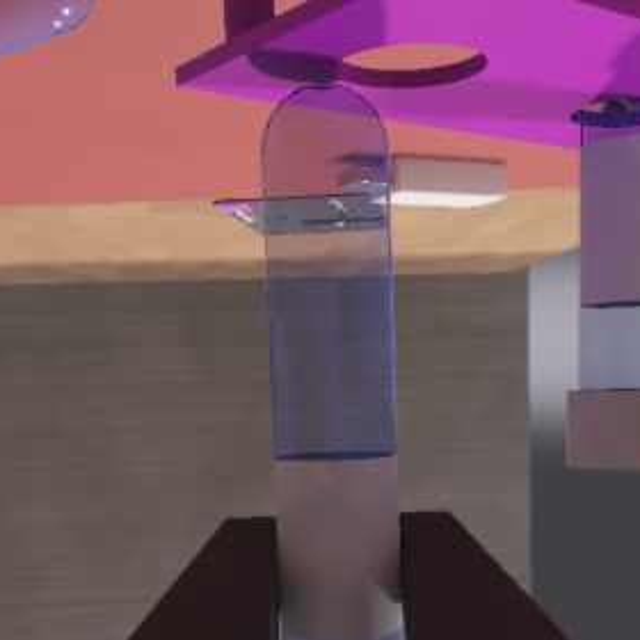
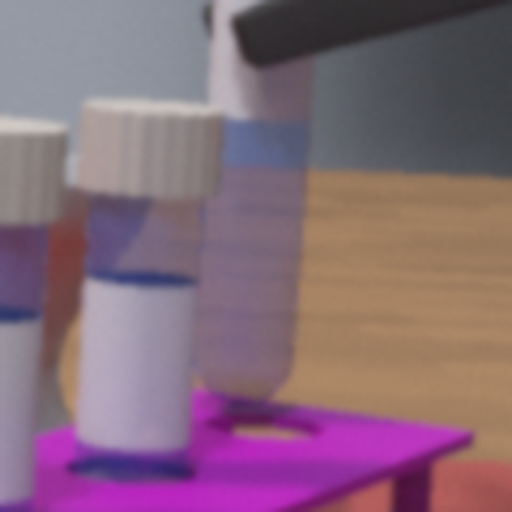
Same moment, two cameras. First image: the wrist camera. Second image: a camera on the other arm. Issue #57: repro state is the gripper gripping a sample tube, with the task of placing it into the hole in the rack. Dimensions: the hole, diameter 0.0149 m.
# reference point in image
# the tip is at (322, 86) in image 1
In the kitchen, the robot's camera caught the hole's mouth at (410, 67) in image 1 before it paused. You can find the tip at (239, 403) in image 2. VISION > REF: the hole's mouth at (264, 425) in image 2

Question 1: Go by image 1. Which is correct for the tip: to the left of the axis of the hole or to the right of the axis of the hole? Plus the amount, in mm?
left, 9 mm
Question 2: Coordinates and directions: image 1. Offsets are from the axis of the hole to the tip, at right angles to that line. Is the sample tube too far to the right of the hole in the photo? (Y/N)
N
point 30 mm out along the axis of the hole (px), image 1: (417, 382)
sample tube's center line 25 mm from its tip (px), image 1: (331, 345)
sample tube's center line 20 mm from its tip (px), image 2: (250, 245)
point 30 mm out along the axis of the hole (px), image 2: (281, 182)
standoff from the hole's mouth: 1 mm
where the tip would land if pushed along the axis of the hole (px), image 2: (239, 411)
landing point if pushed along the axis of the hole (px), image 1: (322, 74)
